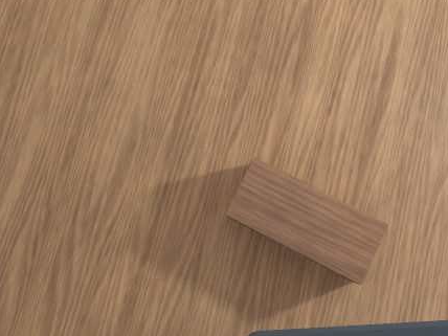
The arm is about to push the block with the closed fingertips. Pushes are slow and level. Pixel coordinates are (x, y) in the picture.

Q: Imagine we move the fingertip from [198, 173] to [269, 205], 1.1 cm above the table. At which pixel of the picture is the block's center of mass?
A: [304, 220]

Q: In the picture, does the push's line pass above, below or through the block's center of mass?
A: Through it

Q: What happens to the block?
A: It slides along with almost no turn.
